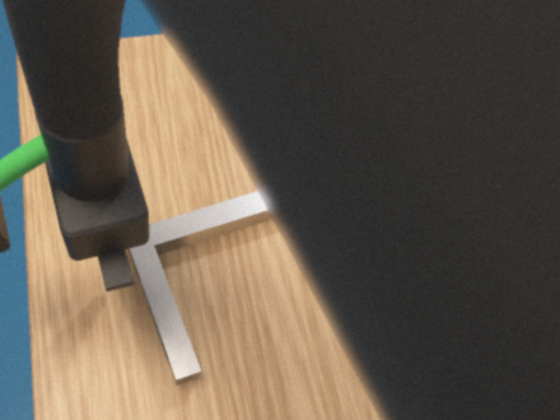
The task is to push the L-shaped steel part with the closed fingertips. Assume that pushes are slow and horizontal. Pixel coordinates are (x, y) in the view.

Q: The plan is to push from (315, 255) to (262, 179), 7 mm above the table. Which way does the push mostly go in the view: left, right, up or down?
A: up

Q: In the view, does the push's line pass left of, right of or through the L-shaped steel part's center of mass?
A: Right of it

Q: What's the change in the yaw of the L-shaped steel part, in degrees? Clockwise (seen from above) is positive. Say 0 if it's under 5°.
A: -19
